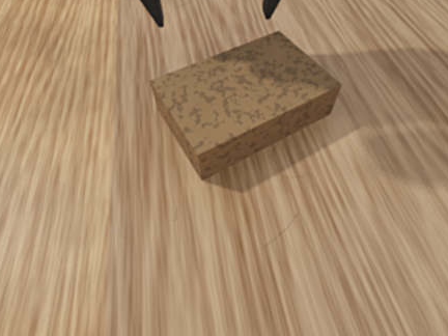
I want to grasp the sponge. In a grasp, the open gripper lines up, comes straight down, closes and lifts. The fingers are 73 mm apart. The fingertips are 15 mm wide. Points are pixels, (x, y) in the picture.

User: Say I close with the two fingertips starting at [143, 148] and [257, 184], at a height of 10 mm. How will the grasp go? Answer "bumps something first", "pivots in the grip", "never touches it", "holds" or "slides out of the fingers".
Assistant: slides out of the fingers
